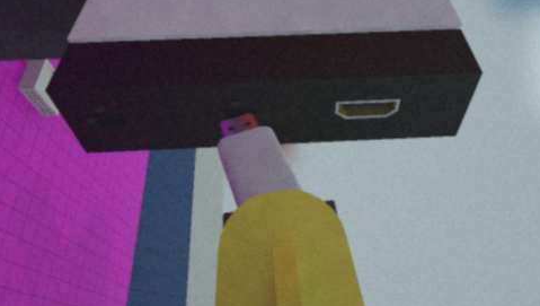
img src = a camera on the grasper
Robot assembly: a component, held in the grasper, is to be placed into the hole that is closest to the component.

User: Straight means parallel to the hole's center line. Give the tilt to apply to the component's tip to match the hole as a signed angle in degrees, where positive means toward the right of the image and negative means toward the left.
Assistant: +17.9°
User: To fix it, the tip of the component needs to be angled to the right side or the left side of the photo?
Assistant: It needs to be angled to the right side.
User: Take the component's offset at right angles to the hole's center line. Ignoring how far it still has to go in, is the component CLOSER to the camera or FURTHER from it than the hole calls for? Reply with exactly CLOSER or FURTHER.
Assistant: CLOSER
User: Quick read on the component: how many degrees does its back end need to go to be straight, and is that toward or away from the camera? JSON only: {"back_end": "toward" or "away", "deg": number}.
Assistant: {"back_end": "away", "deg": 9.4}
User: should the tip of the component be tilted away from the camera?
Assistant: no
